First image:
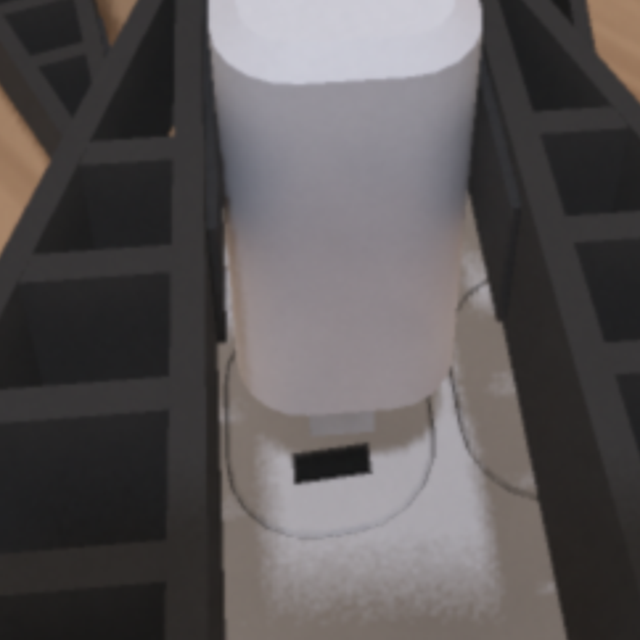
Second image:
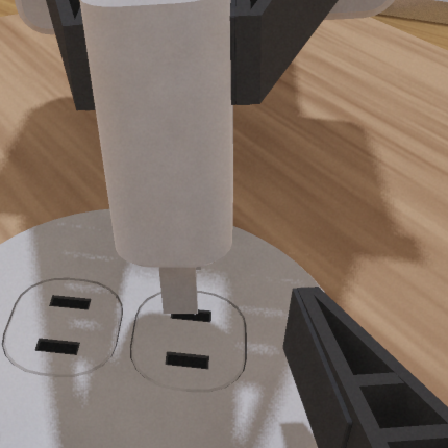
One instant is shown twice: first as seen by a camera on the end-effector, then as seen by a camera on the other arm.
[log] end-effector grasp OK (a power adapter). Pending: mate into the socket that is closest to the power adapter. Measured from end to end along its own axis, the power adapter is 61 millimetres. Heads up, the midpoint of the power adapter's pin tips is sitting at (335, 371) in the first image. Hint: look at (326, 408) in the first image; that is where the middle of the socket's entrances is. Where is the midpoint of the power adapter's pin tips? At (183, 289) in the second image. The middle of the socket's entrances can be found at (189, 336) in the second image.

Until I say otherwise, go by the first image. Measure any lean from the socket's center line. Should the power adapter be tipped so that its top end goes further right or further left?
left

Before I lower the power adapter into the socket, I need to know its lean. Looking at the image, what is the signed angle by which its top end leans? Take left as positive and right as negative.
-7°

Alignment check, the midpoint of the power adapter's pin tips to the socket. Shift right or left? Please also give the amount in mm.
left, 1.8 mm

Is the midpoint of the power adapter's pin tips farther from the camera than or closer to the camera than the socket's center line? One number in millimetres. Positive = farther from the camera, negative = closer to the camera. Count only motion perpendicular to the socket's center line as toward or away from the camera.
-2.4

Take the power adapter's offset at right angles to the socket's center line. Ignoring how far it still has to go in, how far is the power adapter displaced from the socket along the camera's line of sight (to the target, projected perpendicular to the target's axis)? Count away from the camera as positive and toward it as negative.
-2.4 mm
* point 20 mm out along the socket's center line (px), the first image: (300, 300)
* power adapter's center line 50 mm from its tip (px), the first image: (334, 18)
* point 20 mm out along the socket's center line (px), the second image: (197, 257)
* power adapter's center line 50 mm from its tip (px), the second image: (164, 30)
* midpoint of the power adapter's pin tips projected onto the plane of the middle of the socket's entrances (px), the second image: (179, 327)
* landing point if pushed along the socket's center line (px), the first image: (347, 424)
